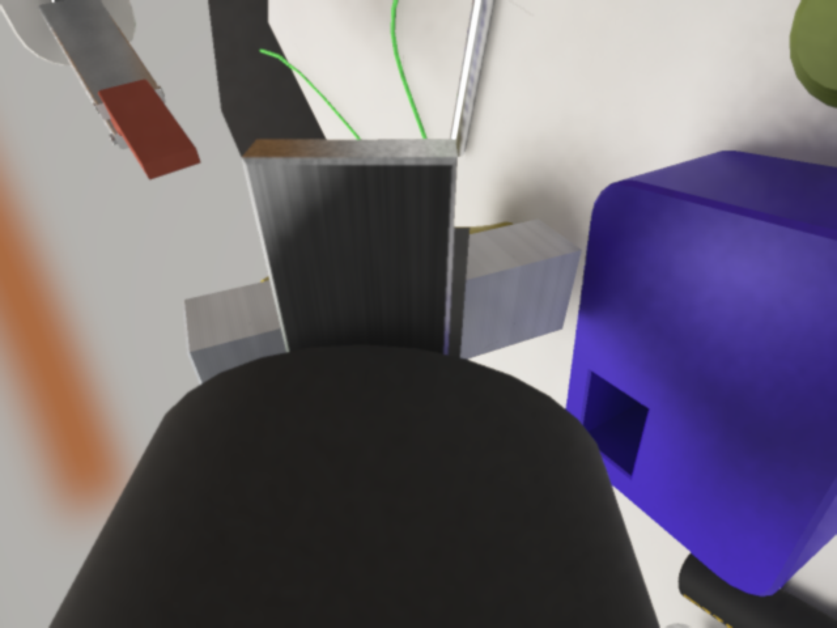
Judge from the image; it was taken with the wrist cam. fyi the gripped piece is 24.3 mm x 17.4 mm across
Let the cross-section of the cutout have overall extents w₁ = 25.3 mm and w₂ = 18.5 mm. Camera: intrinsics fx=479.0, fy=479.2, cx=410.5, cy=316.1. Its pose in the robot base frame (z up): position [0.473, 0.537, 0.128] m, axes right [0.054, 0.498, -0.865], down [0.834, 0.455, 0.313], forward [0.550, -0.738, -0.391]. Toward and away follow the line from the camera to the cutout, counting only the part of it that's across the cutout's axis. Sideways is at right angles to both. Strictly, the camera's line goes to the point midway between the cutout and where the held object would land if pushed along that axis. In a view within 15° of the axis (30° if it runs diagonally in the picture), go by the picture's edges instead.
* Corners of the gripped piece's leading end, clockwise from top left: x=540, y=221, x=581, y=250, x=563, y=326, x=528, y=293
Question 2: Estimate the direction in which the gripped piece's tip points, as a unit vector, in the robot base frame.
[0.01, 0.12, -0.99]
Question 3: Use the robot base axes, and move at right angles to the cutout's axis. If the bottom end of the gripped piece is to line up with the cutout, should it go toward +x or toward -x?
+x
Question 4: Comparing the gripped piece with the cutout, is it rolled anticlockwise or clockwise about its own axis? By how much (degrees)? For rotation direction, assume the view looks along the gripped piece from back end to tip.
Clockwise, 7 degrees
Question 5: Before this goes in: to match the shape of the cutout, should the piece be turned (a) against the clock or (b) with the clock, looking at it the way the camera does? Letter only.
a
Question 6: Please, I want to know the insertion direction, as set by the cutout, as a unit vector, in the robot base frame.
[0.00, 0.00, -1.00]
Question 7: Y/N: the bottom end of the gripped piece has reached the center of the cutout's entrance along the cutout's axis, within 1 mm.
No
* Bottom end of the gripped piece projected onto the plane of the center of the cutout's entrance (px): x=567, y=268
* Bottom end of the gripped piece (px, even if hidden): x=552, y=274
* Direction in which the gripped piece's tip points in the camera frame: [0.92, -0.25, 0.30]
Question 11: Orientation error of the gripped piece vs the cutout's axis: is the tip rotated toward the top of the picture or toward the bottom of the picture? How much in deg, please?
Down, 5 degrees
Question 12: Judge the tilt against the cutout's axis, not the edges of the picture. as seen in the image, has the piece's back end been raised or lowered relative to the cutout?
it's been raised.
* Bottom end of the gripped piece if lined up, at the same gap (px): x=595, y=432
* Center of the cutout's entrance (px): x=609, y=424
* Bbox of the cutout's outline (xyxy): [579, 371, 647, 477]
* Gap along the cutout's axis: 5.5 mm
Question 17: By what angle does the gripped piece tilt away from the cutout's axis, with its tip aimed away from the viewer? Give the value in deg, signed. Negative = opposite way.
-4
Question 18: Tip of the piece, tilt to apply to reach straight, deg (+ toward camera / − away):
-4°
